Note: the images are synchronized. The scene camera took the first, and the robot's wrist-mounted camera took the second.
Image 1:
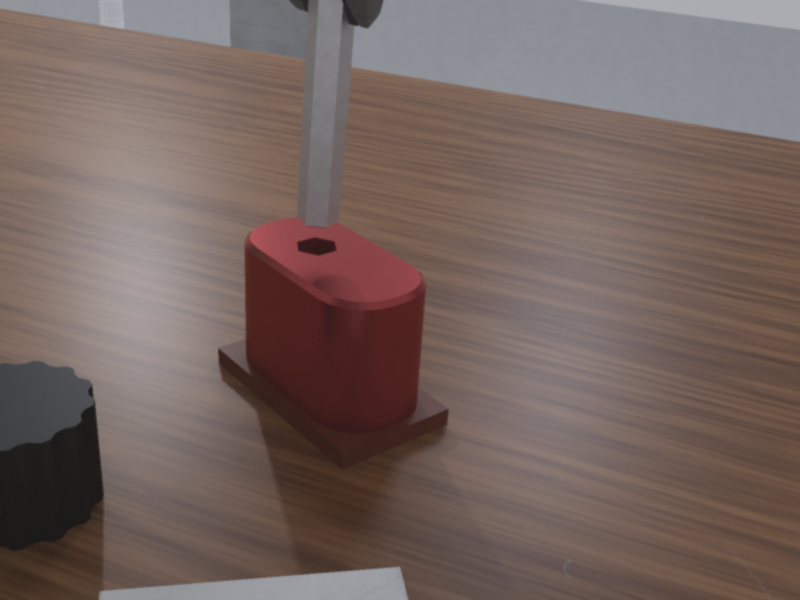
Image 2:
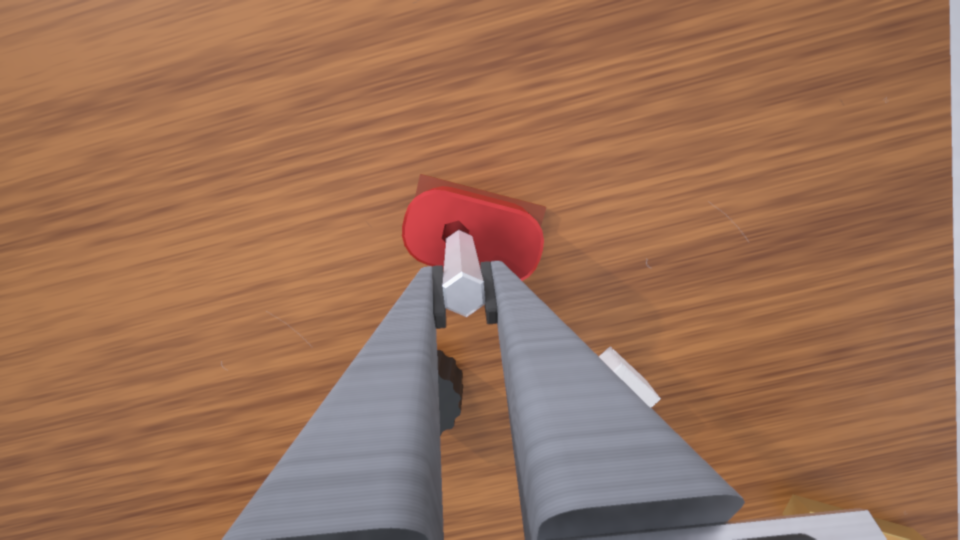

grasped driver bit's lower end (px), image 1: (317, 220)
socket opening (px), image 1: (316, 246)
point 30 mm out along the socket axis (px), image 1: (319, 124)
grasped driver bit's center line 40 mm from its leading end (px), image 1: (329, 50)
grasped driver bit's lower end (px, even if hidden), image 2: (460, 244)
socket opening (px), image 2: (455, 234)
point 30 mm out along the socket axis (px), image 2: (449, 249)
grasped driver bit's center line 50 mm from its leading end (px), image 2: (463, 282)
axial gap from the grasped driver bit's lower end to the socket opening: 8 mm
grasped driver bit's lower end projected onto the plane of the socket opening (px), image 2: (461, 240)
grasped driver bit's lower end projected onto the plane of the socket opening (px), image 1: (317, 251)

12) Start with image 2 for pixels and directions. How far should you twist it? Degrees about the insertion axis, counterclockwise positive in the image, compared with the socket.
-19.6

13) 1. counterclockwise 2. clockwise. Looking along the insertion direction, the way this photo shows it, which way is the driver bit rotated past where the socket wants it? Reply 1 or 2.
1

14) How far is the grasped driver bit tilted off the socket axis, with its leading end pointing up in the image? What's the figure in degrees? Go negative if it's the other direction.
0.8

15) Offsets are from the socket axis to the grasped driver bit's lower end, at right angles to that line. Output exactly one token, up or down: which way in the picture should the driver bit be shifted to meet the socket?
up

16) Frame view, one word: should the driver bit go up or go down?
up

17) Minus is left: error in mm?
2 mm

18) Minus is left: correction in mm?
-2 mm

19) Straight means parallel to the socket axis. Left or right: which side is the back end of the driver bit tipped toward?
Right
